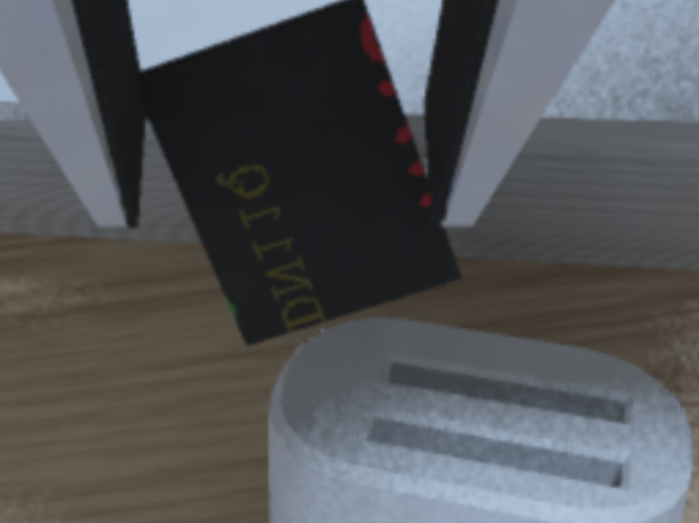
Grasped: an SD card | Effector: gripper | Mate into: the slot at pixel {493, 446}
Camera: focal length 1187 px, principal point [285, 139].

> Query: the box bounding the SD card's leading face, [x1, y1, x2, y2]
[246, 270, 462, 347]
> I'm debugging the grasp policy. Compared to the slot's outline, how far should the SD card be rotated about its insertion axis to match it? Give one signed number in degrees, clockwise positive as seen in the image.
16°
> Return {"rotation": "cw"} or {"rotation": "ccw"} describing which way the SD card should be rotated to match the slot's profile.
{"rotation": "cw"}
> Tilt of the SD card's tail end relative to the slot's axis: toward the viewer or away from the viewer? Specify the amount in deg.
3 degrees away
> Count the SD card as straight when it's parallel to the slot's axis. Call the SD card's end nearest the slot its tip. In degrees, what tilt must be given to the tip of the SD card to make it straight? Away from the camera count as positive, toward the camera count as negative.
+3°
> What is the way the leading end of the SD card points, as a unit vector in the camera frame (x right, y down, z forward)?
[0.35, 0.88, 0.32]
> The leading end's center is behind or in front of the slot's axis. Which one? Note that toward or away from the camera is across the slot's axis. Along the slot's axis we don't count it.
behind
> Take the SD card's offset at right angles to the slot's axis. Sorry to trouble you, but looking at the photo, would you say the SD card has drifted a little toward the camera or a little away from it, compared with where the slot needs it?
away
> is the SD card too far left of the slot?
yes
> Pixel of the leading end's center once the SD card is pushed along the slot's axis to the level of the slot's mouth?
[350, 389]
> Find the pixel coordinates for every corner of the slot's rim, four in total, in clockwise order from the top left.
[374, 411], [623, 457], [622, 483], [366, 435]
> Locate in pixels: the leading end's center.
[352, 309]
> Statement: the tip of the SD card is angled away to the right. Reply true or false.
true
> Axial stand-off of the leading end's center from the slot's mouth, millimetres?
11 mm
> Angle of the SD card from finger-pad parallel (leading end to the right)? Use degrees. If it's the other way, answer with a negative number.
20
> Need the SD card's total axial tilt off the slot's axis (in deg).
21
